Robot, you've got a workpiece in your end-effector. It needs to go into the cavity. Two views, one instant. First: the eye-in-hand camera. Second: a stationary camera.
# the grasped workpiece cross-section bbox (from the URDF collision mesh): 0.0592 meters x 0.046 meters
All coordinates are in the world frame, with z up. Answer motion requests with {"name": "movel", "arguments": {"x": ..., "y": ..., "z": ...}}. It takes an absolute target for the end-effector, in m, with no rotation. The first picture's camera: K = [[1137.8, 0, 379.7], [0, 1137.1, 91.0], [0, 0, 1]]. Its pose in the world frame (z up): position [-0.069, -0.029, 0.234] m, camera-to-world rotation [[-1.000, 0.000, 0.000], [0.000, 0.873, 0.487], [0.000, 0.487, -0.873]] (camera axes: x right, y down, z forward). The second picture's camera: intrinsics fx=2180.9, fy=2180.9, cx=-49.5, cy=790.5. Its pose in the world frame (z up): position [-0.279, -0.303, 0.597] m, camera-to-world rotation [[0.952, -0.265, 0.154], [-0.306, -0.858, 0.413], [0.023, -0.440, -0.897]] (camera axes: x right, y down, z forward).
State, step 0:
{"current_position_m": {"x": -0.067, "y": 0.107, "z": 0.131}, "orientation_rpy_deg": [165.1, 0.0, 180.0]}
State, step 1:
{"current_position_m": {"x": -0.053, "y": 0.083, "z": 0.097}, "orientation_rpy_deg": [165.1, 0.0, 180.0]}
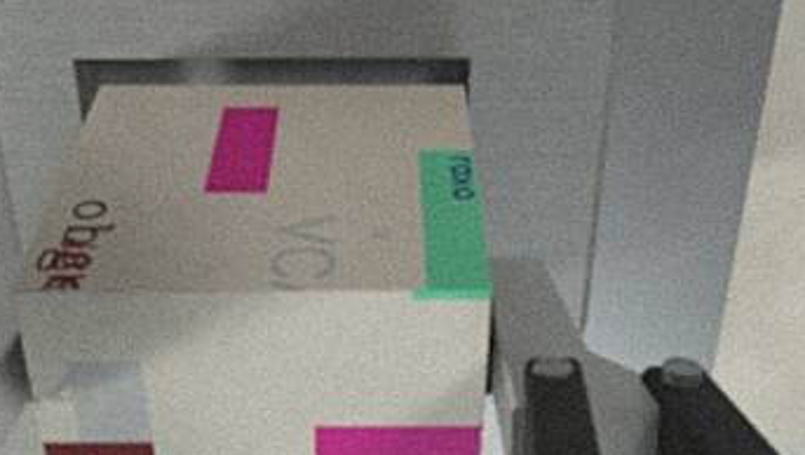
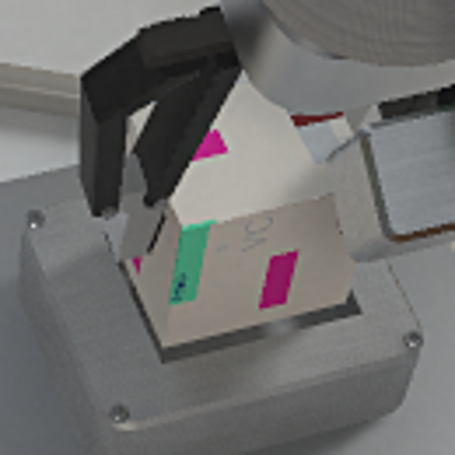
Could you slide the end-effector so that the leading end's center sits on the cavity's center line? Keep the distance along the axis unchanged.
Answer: {"name": "movel", "arguments": {"x": -0.051, "y": 0.083, "z": 0.097}}

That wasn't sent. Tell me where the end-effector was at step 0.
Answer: {"x": -0.067, "y": 0.107, "z": 0.131}

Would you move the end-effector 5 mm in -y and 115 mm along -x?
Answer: {"name": "movel", "arguments": {"x": -0.168, "y": 0.078, "z": 0.097}}
